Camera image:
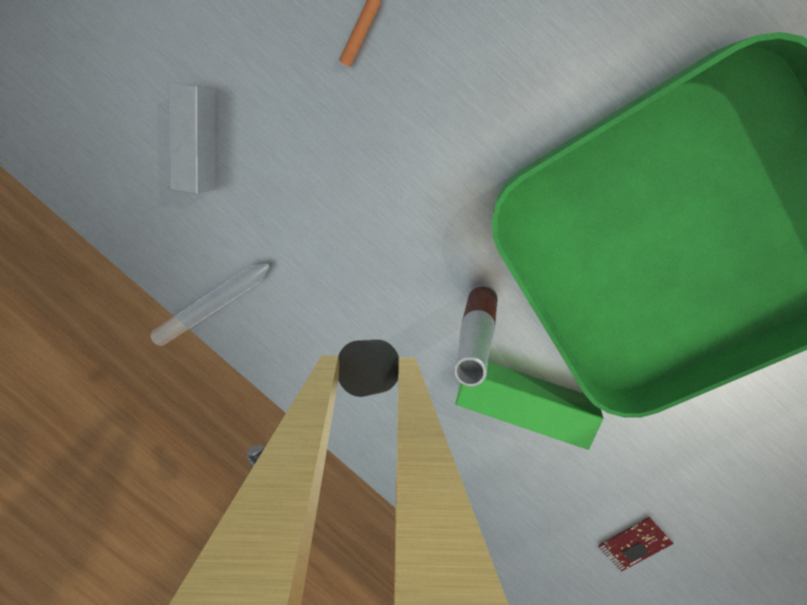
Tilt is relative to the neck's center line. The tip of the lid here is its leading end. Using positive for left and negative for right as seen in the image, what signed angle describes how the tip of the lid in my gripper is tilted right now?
-23°
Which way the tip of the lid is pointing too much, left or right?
It points too much to the right.
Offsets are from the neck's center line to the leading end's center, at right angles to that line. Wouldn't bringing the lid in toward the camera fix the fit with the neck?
No
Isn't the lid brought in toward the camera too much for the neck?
Yes
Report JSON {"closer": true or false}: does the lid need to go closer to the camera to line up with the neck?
{"closer": false}
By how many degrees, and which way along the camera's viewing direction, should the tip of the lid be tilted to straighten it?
13° toward the camera
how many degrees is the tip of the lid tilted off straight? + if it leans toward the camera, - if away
-13°
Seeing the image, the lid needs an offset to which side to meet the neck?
The right
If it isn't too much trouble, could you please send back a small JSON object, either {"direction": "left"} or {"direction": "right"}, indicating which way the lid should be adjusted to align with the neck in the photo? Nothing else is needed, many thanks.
{"direction": "right"}
